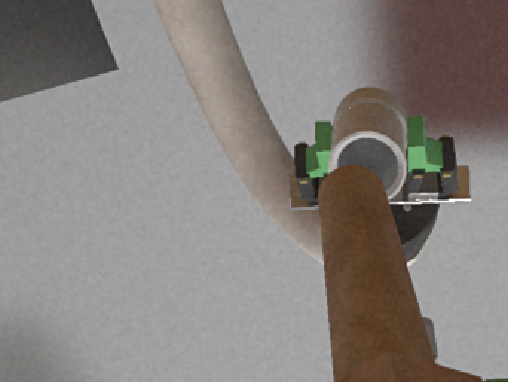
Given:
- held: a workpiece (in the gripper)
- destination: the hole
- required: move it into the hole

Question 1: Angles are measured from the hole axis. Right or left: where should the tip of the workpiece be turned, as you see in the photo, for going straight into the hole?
right
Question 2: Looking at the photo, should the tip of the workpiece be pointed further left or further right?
It should be pointed further right.
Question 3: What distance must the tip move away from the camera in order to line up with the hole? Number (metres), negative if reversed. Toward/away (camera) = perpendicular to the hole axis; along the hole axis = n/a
0.0013
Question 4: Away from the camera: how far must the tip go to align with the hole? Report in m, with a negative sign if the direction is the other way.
0.0013
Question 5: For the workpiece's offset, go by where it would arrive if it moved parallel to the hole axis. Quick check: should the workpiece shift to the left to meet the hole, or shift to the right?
It should shift to the right.
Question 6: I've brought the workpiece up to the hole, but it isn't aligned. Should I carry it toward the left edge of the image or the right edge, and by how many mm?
The right edge, 5.2 mm
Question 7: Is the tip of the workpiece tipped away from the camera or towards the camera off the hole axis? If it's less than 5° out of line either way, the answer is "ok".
ok
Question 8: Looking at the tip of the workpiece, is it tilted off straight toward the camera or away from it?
Away
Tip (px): (352, 197)
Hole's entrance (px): (367, 170)
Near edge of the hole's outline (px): (370, 139)
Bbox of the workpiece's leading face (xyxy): [318, 164, 385, 228]
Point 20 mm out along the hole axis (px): (365, 193)
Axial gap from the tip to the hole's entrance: 0.0268 m
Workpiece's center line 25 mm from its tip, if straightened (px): (348, 233)
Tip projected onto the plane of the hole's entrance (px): (355, 165)
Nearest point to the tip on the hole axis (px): (365, 202)
